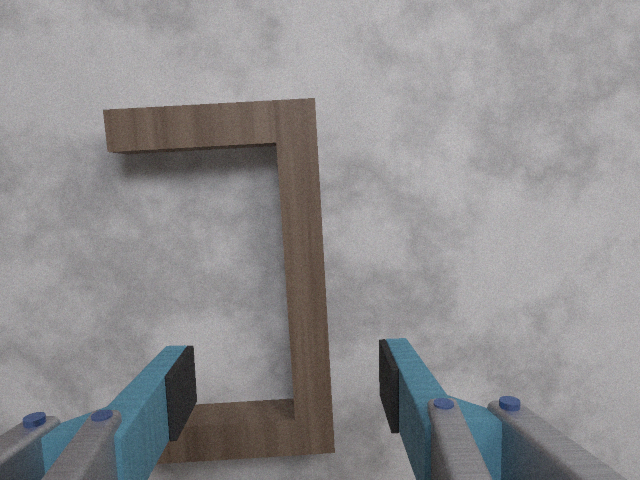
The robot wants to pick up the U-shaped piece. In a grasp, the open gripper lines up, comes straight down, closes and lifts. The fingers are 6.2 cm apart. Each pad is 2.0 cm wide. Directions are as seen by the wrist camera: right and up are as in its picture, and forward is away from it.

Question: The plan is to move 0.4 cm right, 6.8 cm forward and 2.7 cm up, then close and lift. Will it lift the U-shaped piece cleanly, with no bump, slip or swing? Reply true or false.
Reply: true
